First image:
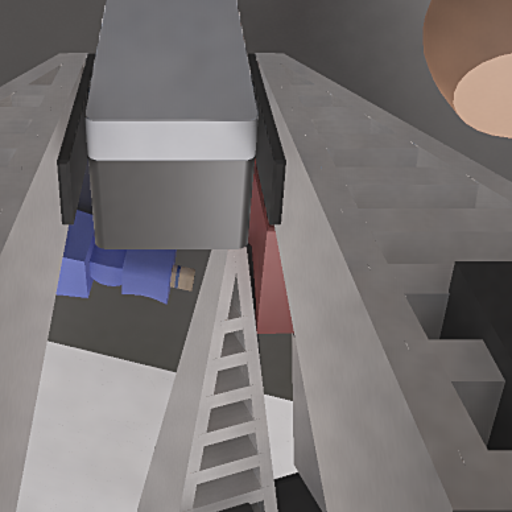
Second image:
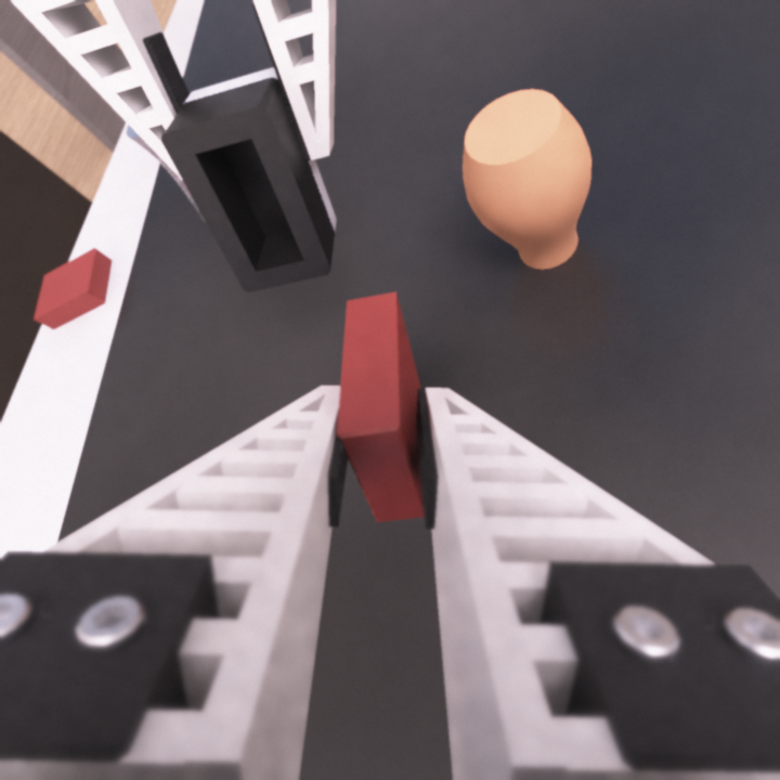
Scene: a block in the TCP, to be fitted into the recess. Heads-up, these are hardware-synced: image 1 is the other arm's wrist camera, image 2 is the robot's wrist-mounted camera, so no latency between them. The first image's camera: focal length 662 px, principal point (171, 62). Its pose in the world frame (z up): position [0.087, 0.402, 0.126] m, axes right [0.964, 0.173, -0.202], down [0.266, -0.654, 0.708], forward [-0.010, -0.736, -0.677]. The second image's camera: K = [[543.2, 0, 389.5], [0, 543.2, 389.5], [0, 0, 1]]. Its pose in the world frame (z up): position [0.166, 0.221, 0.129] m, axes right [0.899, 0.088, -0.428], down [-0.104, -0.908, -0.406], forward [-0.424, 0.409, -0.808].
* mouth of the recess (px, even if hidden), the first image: (171, 161)
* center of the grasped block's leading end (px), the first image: (279, 185)
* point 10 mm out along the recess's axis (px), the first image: (171, 203)
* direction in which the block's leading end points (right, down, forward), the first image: [0.00, -0.86, -0.52]
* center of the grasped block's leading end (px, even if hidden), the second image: (386, 345)
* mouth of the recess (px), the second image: (253, 211)
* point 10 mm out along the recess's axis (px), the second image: (246, 235)
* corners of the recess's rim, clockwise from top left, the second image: (195, 154), (251, 138), (304, 260), (255, 271)
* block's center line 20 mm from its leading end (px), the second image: (386, 416)
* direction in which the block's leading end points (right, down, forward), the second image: [-0.01, -0.73, 0.69]
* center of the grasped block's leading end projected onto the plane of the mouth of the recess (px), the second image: (386, 273)
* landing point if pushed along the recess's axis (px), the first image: (290, 88)
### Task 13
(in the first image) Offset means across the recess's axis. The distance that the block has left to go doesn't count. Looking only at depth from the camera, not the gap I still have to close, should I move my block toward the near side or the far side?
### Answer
Toward the near side.
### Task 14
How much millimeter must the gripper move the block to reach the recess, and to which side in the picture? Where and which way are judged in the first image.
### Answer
21.6 mm to the left
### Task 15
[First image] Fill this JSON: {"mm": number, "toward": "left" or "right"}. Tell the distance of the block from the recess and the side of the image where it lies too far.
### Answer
{"mm": 21.6, "toward": "right"}
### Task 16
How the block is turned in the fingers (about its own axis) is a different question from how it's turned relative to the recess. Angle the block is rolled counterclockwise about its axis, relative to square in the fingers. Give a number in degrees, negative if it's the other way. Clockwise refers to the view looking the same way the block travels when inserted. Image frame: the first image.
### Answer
13
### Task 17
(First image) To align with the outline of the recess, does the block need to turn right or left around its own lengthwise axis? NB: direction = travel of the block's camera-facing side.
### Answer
left
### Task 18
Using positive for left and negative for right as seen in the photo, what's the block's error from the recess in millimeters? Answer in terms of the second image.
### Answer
-32.4 mm
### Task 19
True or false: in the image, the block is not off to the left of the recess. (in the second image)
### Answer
True
